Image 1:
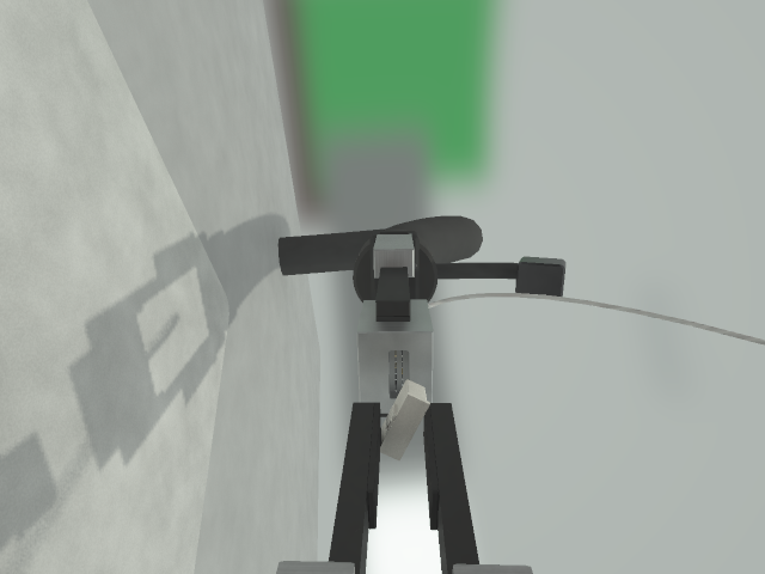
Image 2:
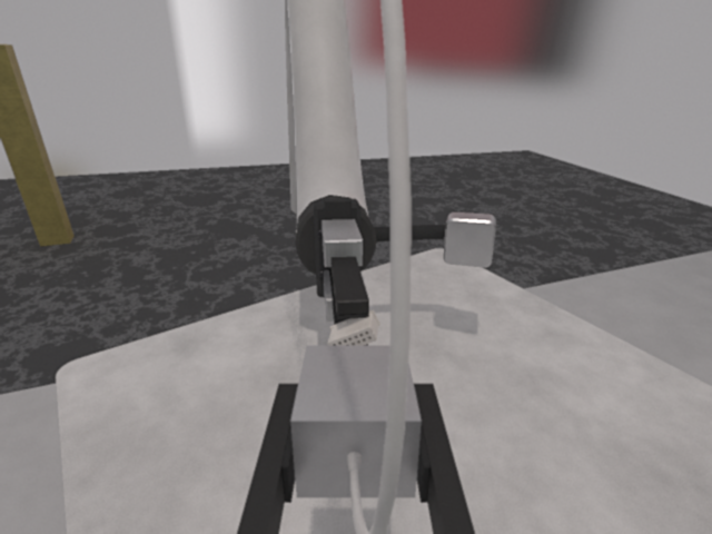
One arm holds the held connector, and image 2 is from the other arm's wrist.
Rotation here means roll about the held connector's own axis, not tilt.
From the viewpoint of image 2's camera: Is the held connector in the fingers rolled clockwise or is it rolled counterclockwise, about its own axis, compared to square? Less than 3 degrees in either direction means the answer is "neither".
Counterclockwise

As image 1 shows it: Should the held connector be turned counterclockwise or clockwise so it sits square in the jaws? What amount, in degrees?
26 degrees counterclockwise

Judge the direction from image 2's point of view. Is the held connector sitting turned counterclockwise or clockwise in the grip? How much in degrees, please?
26 degrees counterclockwise

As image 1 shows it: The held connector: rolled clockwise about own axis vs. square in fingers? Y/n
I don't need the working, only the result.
Yes
